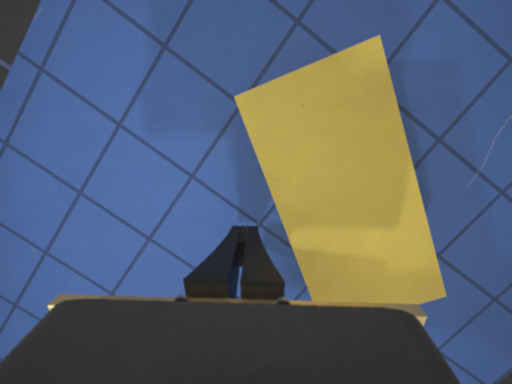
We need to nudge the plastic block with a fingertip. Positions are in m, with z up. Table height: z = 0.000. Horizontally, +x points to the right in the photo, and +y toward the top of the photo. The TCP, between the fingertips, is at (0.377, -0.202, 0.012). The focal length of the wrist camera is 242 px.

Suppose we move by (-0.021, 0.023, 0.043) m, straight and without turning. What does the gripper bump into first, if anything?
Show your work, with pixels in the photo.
Path of the gripper's tip: (245, 237) to (180, 224)
Height above the table: 0.012 m to 0.055 m
Nothing is in the way.
Answer: Nothing

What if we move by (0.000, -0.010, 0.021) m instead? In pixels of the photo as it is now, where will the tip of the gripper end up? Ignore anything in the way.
(242, 274)

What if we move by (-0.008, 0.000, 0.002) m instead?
(231, 239)

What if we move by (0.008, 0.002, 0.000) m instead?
(258, 235)

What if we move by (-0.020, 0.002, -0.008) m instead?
(213, 229)
